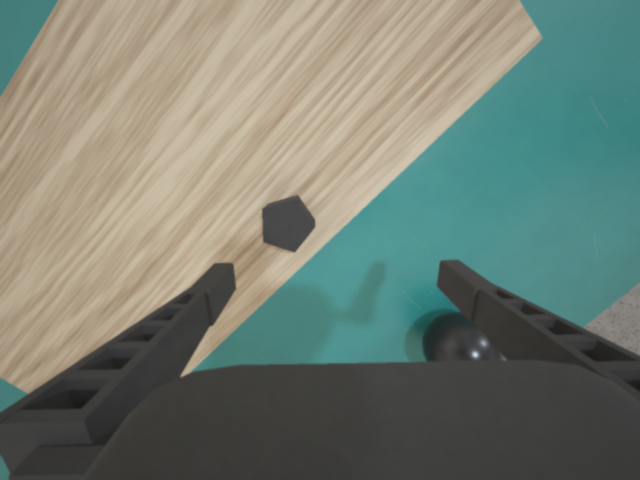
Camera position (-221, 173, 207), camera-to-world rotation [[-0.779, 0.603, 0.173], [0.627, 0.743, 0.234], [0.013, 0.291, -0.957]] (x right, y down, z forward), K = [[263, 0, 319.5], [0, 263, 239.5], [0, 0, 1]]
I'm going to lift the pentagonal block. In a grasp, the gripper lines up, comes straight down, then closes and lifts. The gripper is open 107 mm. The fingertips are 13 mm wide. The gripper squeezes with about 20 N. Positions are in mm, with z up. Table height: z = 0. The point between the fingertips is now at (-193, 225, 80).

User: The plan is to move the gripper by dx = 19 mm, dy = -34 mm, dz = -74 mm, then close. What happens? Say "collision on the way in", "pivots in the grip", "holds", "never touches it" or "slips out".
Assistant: holds

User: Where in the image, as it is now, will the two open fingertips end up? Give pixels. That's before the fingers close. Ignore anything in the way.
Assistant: (215, 218) and (352, 217)

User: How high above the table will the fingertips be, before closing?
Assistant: 6 mm

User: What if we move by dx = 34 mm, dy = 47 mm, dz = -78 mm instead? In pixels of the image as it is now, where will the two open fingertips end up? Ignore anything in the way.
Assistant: (271, 299) and (393, 297)

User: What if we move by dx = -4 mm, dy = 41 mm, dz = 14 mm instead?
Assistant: (288, 340) and (496, 336)

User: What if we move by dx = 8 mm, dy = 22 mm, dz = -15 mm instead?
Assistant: (259, 299) and (435, 296)
